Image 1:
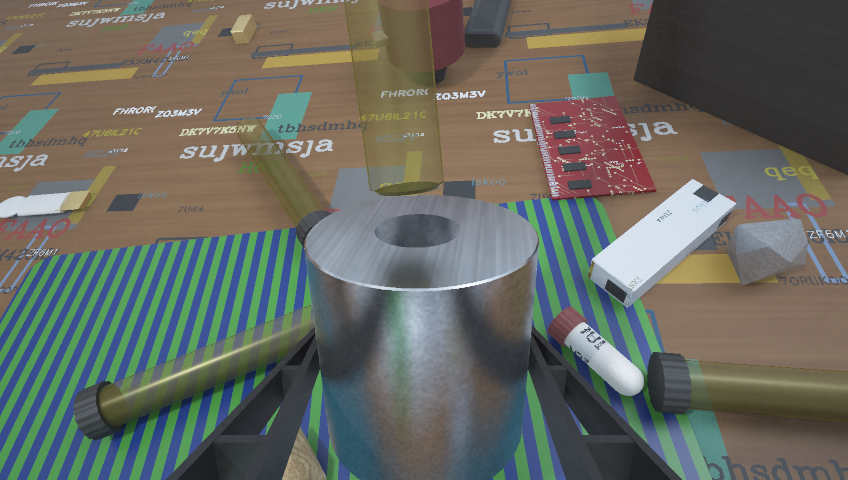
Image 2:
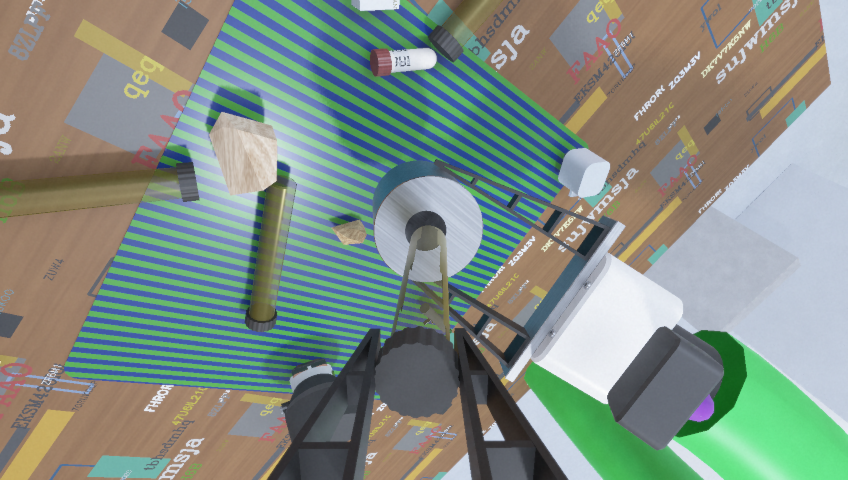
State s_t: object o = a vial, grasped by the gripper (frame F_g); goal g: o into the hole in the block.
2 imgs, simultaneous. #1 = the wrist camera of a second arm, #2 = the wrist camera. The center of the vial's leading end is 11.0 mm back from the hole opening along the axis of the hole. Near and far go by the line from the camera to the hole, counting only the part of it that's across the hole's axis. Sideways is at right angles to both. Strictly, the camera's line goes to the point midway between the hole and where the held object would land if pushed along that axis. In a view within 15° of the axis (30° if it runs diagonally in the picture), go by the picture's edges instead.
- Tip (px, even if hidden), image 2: (428, 242)
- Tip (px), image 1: (407, 188)
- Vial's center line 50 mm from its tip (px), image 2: (425, 281)
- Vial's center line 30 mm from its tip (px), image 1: (391, 50)
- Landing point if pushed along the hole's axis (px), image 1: (408, 231)
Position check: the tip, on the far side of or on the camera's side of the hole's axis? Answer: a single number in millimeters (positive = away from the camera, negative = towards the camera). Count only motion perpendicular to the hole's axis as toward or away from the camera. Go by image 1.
-1.3
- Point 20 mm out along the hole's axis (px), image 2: (430, 242)
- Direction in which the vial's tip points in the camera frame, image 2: [0.03, -0.30, 0.95]
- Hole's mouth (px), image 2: (425, 231)
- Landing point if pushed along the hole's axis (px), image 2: (425, 235)
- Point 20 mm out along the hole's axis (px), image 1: (415, 148)
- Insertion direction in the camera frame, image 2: [-0.11, -0.29, 0.95]
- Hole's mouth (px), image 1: (417, 229)
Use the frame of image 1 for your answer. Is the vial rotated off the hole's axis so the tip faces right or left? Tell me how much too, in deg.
Right, 5°
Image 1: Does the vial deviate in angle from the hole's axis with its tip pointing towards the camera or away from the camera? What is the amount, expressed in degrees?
Towards, 7°
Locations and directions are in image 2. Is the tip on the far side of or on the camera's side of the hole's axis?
Far side
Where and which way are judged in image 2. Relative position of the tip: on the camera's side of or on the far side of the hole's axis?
Far side
